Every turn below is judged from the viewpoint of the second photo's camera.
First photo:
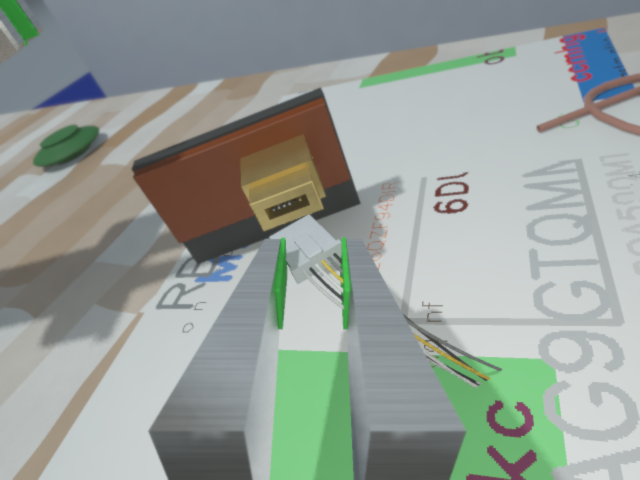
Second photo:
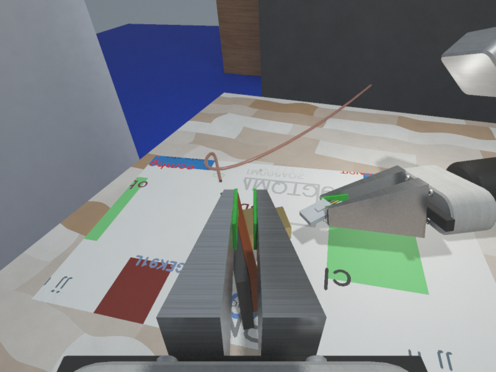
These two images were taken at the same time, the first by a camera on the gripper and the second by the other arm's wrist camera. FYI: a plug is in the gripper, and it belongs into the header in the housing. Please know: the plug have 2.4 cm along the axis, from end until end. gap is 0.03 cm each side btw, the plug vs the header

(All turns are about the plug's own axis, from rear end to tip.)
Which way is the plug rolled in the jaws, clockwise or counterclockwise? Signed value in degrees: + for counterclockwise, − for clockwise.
-22.4
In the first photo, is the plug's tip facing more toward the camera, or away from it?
away
